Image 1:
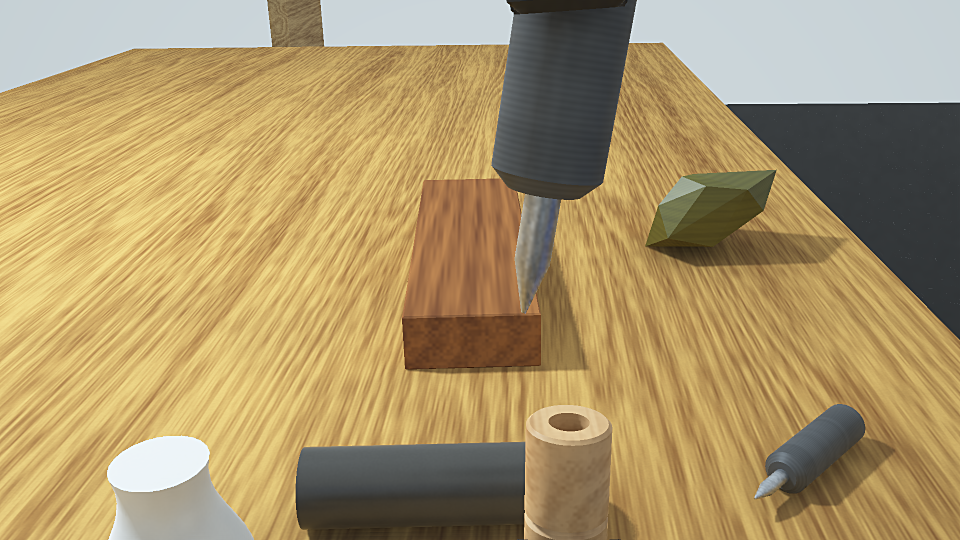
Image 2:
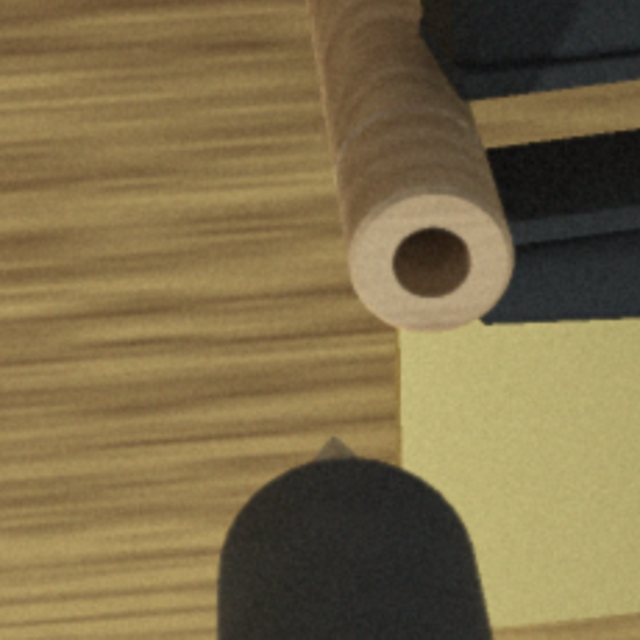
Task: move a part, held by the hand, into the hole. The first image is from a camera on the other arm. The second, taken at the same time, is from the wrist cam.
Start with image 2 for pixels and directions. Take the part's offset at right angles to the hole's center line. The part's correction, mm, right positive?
7.1 mm

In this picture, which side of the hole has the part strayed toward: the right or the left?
It has strayed toward the left.

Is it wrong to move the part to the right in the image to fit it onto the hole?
No

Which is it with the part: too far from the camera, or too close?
Too far from the camera, 4.1 mm.

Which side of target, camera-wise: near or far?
Far.

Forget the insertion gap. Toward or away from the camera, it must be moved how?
Toward the camera

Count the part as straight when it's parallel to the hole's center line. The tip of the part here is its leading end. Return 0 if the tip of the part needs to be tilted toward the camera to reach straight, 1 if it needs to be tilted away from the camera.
0

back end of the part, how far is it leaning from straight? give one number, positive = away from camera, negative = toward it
-8°
